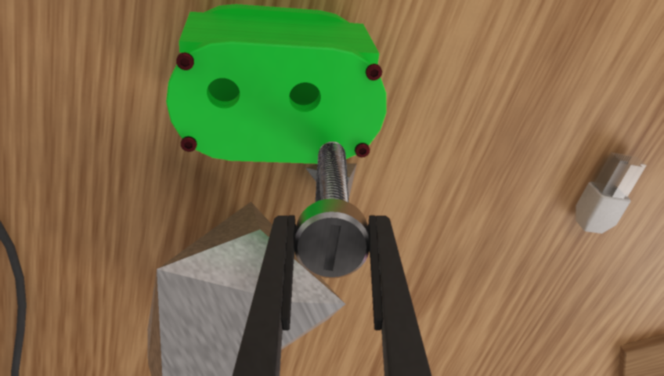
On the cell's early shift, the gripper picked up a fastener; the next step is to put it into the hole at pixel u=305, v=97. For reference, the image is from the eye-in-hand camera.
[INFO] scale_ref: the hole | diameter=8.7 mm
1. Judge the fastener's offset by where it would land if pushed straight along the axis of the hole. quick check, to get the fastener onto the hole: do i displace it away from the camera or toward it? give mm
toward the camera, 17.6 mm

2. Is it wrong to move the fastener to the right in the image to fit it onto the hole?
Yes

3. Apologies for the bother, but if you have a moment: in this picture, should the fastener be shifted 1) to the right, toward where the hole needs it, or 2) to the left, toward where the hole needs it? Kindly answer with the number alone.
2

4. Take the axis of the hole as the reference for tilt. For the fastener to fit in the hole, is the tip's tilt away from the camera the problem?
Yes

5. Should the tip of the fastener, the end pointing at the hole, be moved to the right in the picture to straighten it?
No

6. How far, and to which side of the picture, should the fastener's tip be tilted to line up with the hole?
5° to the left

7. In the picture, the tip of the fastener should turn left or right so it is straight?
left
